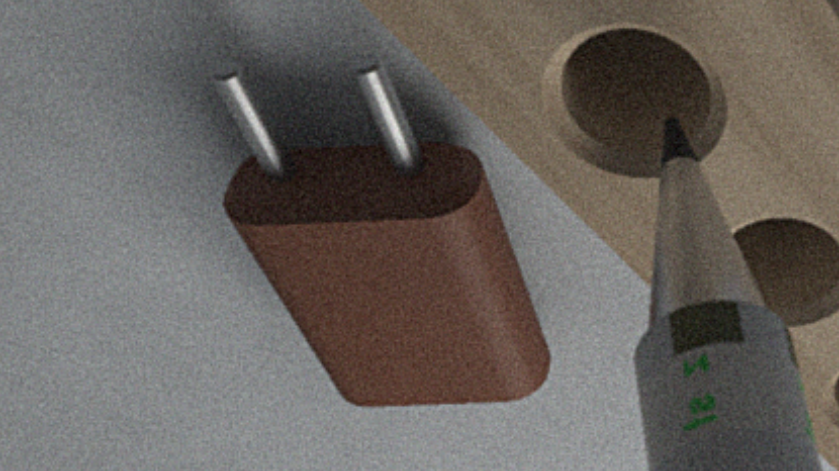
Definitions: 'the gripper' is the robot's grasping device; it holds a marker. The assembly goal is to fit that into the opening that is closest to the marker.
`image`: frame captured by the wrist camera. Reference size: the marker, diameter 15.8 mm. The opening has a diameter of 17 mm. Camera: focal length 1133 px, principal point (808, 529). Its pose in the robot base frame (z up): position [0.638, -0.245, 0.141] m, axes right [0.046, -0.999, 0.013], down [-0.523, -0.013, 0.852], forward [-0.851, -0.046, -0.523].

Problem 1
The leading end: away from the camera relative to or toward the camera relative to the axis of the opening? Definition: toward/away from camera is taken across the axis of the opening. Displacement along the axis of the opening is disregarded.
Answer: Away

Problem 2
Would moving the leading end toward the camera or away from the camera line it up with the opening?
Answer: Toward

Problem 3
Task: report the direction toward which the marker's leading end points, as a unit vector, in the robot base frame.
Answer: [0.01, 0.17, -0.99]

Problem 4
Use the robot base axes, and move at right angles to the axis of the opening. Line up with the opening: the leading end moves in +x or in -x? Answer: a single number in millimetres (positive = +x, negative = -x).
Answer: 2

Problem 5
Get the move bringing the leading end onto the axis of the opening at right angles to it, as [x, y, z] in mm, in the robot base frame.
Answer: [1.8, 4.0, 0.0]

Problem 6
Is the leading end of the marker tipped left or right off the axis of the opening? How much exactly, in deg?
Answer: 10 deg left

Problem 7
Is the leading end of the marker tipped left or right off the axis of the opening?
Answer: Left

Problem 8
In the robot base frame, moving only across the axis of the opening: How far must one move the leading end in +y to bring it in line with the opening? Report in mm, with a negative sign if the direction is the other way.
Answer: 4

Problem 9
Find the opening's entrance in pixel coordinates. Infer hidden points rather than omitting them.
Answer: (635, 106)

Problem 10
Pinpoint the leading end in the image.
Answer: (672, 122)

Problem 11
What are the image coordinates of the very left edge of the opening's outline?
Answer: (559, 94)

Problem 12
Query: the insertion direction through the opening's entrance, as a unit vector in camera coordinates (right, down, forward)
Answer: [-0.01, -0.85, 0.52]

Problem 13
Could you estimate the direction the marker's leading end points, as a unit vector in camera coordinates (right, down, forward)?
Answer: [-0.18, -0.85, 0.50]

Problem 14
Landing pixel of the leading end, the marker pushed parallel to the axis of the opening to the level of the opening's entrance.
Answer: (672, 120)
